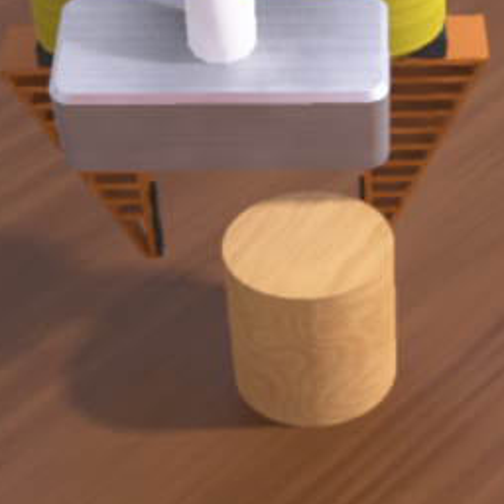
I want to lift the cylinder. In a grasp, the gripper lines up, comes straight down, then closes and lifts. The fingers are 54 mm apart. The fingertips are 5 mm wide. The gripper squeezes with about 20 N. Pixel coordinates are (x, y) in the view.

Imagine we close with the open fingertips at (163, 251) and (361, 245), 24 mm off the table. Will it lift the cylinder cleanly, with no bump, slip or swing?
No
